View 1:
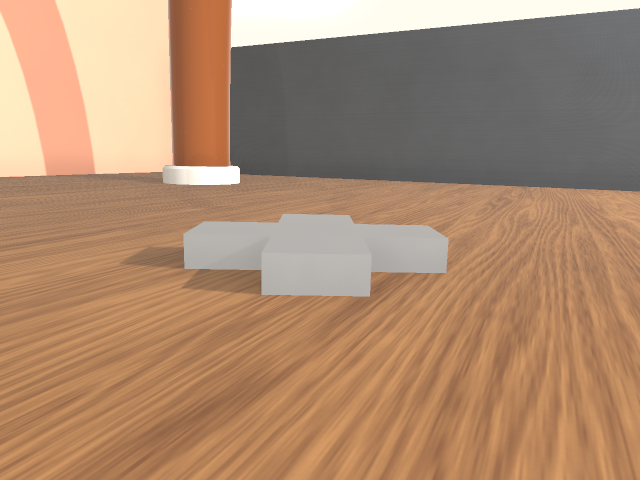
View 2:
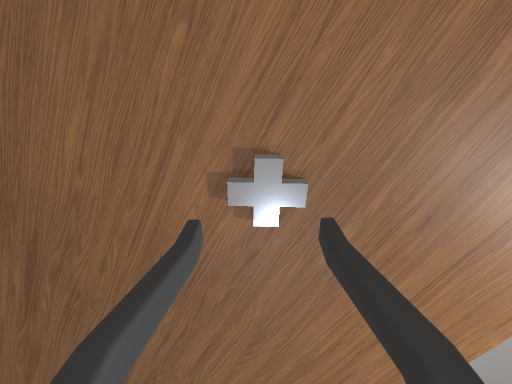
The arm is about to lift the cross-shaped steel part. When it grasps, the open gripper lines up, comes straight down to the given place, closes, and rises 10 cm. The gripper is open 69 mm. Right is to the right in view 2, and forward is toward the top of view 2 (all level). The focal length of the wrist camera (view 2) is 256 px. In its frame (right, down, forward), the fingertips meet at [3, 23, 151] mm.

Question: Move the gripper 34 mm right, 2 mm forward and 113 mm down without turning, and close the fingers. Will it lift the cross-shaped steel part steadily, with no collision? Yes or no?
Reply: No
